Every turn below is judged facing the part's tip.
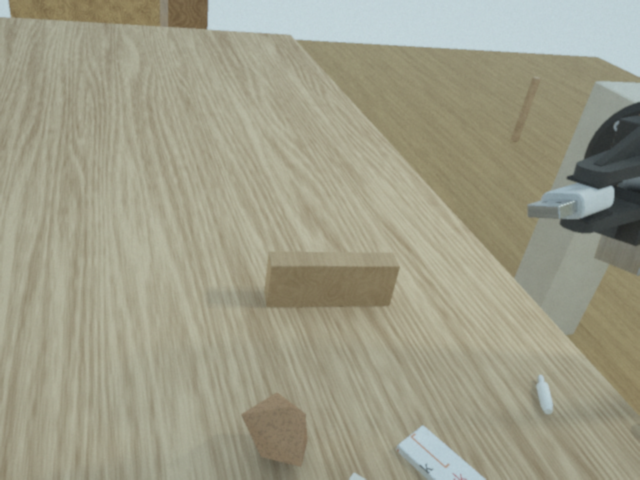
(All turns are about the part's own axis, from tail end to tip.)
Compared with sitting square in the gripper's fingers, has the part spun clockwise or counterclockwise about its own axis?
counterclockwise
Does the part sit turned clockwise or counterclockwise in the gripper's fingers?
counterclockwise
